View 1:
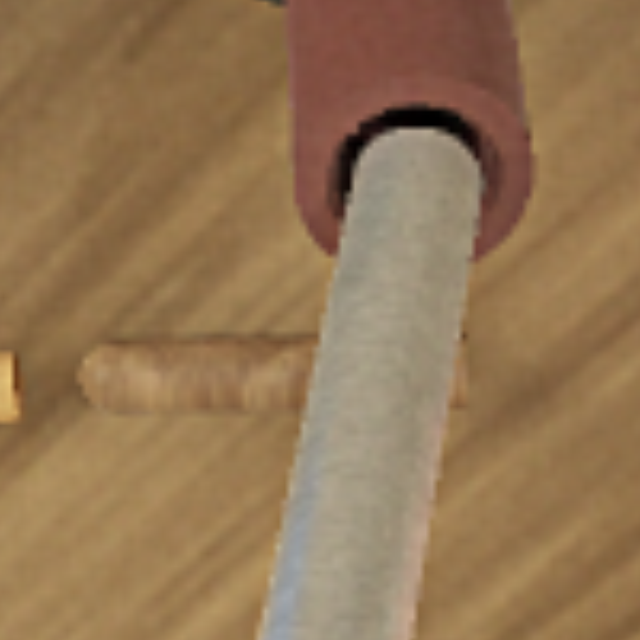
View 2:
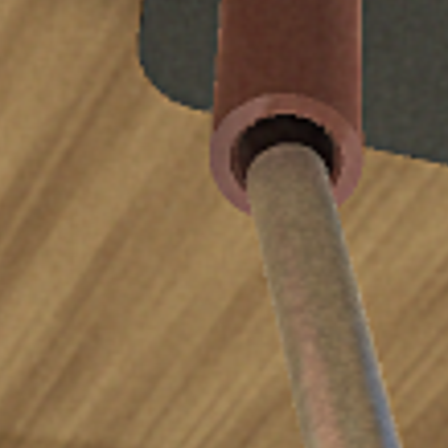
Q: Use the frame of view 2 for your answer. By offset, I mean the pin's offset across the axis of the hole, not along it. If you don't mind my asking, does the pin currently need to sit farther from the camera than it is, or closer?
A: closer

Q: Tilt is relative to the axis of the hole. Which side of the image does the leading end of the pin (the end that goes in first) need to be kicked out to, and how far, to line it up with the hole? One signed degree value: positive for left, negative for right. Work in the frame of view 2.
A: -9°

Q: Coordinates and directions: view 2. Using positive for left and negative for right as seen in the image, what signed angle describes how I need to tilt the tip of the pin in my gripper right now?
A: -9°
